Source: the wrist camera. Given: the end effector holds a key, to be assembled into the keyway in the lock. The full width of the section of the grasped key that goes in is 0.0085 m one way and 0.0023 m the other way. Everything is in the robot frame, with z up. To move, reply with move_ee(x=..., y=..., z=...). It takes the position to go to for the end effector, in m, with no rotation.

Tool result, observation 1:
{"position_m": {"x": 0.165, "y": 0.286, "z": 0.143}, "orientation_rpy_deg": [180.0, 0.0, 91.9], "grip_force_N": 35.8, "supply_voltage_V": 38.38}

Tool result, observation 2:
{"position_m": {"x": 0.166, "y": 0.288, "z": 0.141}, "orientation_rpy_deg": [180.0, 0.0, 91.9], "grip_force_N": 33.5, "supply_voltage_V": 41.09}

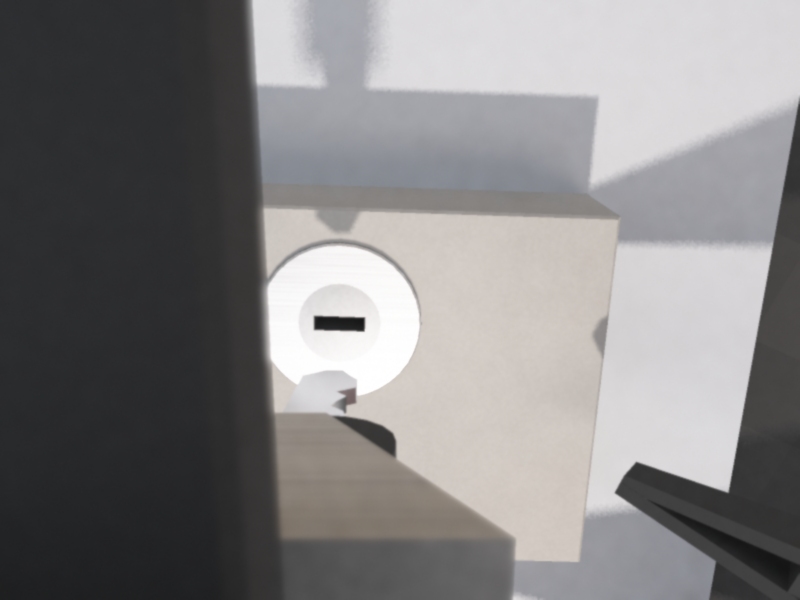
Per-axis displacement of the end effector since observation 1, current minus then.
{"x": 0.001, "y": 0.002, "z": -0.002}
